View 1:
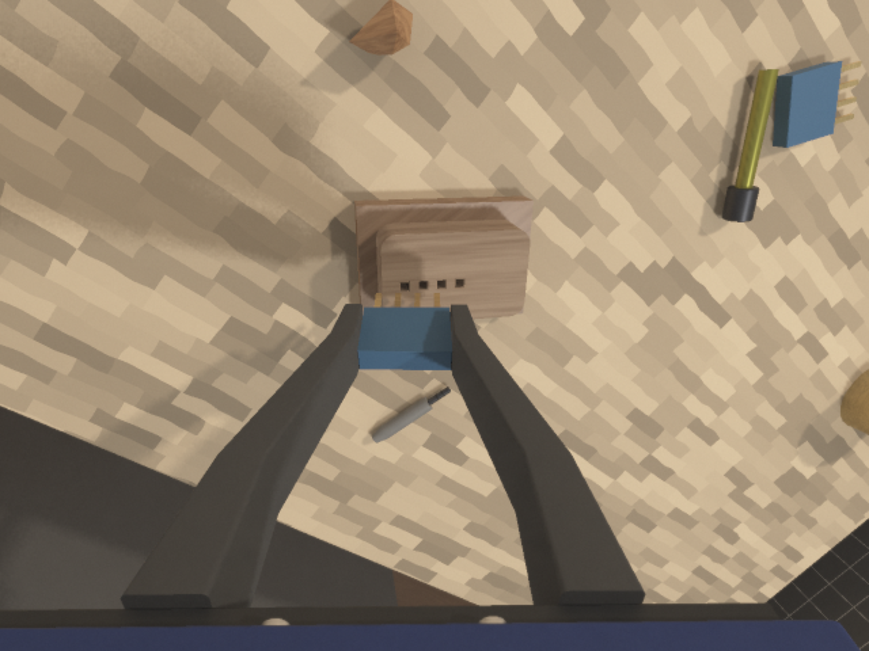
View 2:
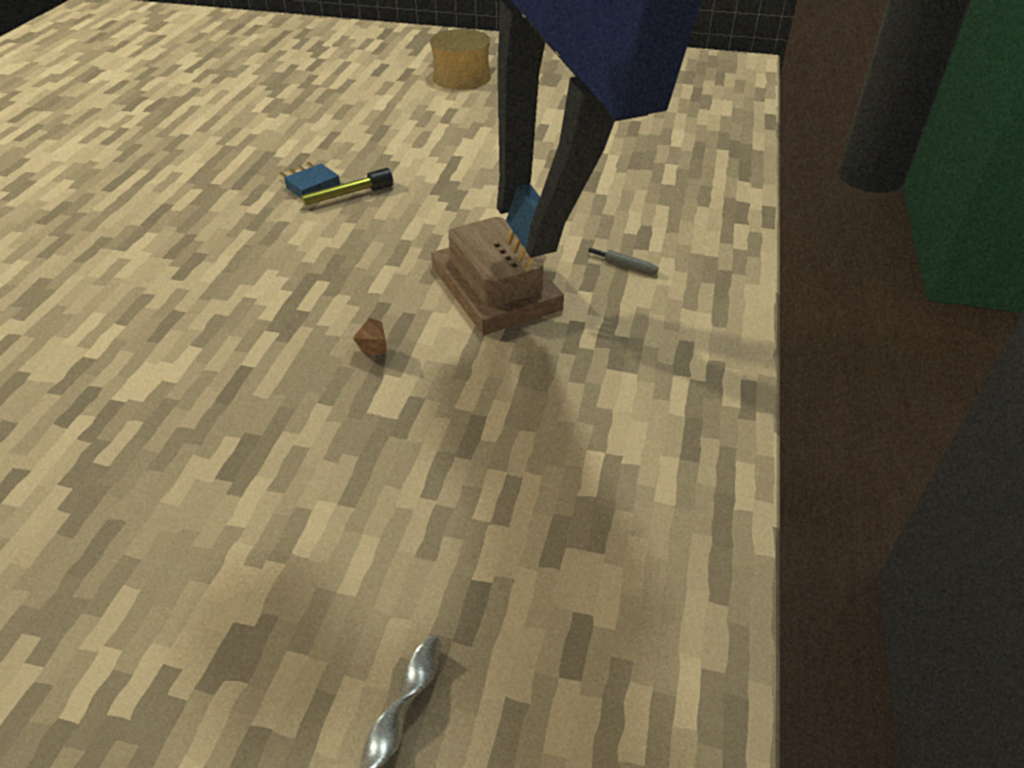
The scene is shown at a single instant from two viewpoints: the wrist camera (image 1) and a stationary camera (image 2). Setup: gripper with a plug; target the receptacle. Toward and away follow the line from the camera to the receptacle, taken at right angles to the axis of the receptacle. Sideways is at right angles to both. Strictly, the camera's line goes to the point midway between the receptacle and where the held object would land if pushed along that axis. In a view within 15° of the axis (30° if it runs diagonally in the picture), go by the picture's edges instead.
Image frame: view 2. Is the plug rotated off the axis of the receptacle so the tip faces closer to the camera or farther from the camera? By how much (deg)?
farther, 3°
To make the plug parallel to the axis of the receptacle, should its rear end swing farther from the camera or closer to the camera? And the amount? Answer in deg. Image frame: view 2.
farther, 3°
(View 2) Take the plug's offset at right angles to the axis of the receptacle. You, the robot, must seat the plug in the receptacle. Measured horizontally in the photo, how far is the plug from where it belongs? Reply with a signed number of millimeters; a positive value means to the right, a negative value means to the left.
+7 mm
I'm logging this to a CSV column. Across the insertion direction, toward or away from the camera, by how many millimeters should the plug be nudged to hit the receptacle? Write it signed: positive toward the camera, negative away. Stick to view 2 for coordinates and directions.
-10
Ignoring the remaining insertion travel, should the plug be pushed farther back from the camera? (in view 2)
Yes.
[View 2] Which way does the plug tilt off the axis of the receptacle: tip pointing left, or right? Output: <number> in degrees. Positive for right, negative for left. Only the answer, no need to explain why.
-17
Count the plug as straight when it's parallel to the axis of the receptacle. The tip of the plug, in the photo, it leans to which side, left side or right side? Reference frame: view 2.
left
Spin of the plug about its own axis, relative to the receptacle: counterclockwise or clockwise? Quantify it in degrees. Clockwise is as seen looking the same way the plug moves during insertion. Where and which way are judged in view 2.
counterclockwise, 1°
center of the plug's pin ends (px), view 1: (407, 295)
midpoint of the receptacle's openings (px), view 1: (432, 285)
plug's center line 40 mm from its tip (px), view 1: (405, 360)
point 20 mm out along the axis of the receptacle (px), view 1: (442, 302)
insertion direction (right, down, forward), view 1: [-0.21, -0.41, 0.89]
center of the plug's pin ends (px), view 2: (517, 256)
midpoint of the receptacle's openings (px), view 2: (506, 254)
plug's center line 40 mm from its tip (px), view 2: (537, 202)
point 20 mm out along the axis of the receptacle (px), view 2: (505, 227)
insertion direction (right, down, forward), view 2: [0.00, 0.73, 0.69]
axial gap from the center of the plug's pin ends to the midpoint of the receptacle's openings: 5 mm
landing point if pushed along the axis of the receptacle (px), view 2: (517, 263)
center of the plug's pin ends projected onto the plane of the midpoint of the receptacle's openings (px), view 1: (405, 290)
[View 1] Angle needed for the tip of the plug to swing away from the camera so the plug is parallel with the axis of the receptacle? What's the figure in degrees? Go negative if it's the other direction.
8
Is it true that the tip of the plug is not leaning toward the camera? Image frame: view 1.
No
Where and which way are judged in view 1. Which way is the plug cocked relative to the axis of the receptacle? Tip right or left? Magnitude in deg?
right, 15°
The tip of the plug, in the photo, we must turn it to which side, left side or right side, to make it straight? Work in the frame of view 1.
left
